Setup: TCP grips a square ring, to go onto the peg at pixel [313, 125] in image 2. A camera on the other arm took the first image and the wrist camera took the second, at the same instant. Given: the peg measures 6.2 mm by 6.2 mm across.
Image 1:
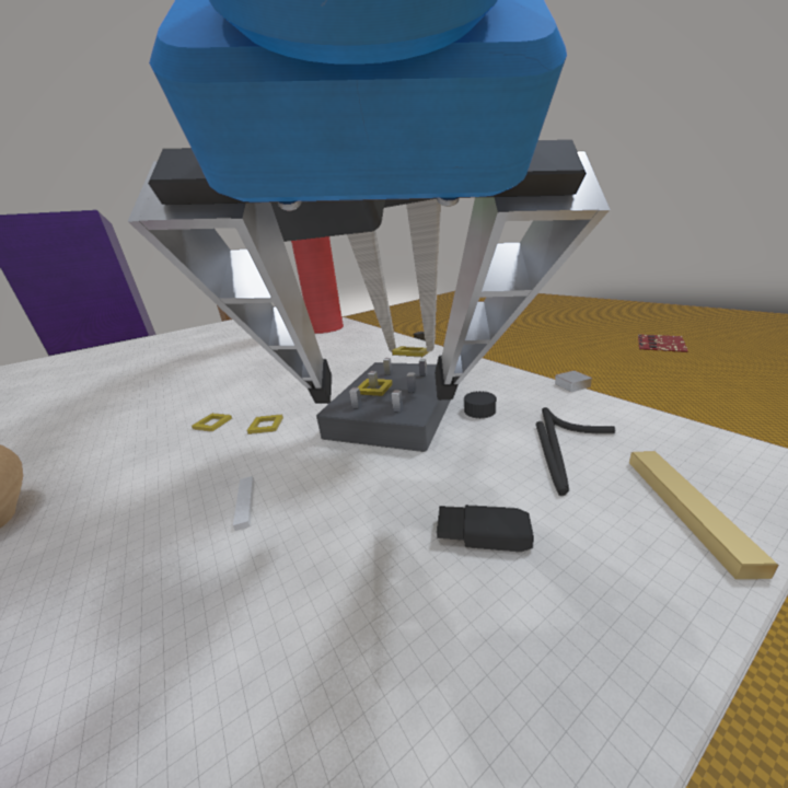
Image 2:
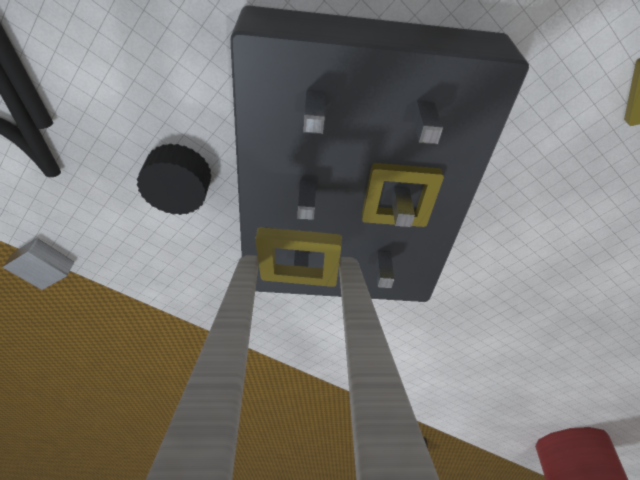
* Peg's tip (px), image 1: (396, 391)
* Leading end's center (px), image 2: (299, 253)
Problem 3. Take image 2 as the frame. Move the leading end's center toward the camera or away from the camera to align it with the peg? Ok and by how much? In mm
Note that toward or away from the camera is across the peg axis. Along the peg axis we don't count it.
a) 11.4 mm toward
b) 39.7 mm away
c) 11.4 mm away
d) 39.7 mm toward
d
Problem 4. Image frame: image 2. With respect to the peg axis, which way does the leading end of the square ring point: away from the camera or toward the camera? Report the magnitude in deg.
Toward, 10.1°
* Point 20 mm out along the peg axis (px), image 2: (312, 163)
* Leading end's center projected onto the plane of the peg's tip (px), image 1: (412, 372)
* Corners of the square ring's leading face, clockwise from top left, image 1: (391, 355), (400, 350), (430, 352), (422, 357)
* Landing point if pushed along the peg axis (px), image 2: (301, 218)
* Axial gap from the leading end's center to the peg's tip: 17.8 mm
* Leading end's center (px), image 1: (411, 353)
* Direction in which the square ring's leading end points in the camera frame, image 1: [-0.01, 0.96, 0.29]
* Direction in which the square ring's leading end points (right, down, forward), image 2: [0.07, -0.81, 0.58]
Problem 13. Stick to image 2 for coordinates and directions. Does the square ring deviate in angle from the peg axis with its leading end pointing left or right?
Right
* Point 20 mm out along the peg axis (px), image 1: (393, 368)
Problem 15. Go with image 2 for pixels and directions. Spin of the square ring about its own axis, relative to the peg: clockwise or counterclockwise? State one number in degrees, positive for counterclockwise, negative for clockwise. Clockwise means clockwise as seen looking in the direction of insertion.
2.5
